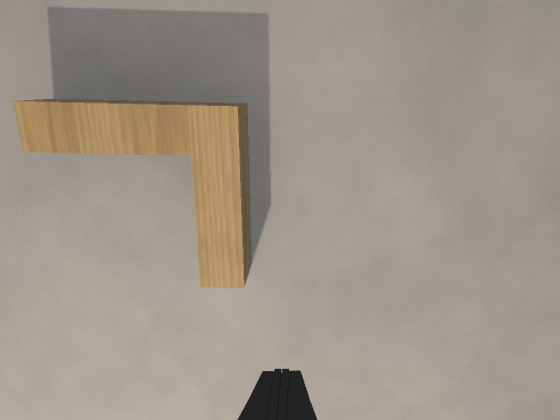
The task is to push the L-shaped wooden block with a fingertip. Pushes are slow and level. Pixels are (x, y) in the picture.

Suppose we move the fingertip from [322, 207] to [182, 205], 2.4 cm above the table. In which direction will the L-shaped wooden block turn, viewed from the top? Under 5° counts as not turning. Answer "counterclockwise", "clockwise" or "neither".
clockwise
